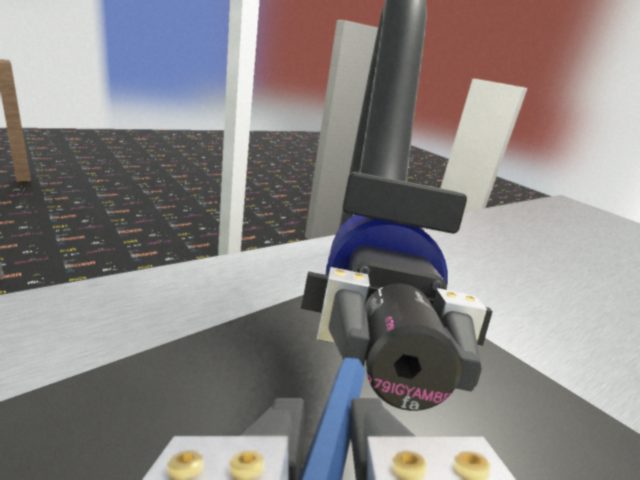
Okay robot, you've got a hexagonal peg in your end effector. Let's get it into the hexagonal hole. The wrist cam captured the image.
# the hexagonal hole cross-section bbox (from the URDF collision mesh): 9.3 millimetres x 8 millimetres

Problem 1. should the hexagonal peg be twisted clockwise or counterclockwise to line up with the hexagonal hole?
clockwise
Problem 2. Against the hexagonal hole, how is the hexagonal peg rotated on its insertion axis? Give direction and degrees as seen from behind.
Anticlockwise 11°
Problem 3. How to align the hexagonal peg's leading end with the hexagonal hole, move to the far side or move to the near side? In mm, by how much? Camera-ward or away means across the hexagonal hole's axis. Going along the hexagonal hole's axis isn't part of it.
Far side, 8 mm
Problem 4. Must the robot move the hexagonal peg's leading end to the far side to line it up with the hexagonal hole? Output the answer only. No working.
Yes
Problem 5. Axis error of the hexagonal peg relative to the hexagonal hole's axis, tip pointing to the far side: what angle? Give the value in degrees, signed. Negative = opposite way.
4
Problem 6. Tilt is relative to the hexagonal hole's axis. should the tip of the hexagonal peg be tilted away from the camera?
no
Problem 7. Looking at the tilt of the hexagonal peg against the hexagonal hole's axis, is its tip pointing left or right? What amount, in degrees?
Right, 7°
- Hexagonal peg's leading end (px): x=351, y=369
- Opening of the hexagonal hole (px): x=407, y=366
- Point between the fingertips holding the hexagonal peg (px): x=327, y=421
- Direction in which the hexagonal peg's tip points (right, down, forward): [0.21, -0.14, 0.97]
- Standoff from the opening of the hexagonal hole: 13 mm
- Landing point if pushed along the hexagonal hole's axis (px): x=351, y=350
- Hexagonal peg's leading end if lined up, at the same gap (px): x=413, y=388
